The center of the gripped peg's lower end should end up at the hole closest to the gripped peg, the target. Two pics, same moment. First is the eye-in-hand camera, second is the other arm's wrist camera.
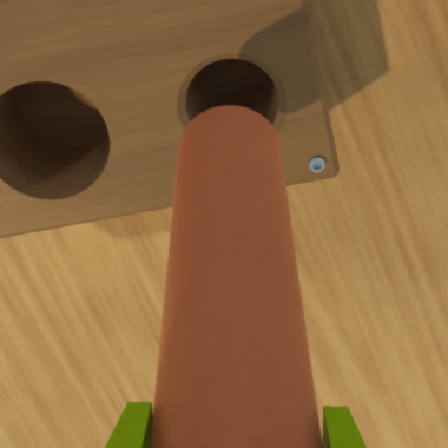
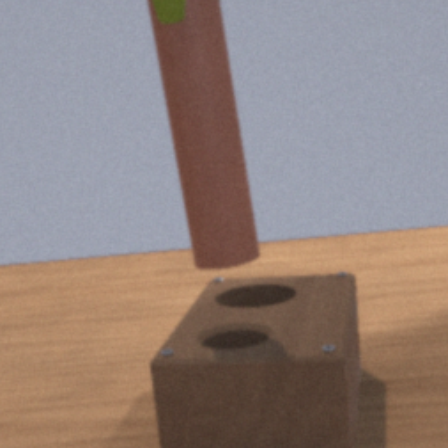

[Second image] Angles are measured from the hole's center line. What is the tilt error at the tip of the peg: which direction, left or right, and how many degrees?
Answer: Right, 4°
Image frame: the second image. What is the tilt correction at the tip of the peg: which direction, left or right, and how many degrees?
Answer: Left, 4°
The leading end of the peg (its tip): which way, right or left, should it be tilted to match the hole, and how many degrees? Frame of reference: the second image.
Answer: Left, 4°
